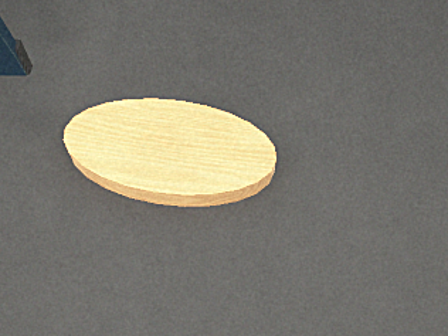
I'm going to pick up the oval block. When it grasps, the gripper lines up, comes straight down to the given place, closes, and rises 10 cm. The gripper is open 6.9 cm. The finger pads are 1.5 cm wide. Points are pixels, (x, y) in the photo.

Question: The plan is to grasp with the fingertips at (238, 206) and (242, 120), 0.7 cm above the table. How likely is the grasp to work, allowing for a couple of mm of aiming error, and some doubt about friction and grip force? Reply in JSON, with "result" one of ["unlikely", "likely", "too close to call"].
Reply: {"result": "too close to call"}
